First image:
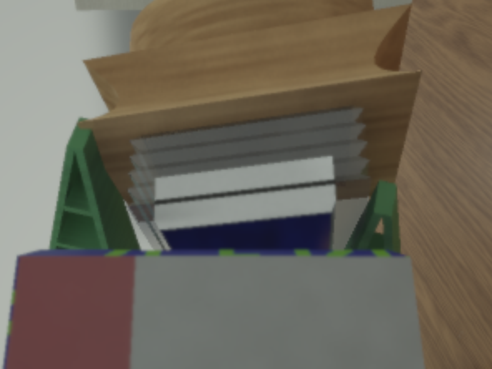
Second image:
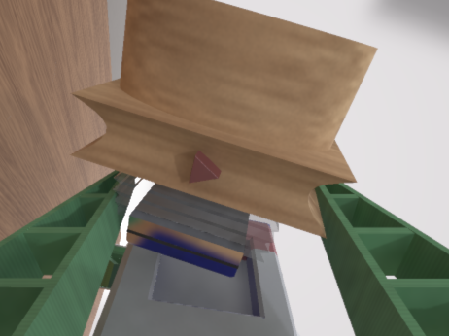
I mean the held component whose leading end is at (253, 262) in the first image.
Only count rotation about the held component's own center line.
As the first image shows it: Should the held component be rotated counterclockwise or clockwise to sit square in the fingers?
clockwise

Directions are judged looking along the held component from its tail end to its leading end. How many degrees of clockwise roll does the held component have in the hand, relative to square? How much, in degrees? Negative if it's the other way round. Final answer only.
+11

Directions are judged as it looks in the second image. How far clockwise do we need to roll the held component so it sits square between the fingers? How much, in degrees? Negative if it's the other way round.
-11

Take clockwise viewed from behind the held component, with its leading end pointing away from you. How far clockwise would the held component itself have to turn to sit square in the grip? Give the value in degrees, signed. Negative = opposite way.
-11
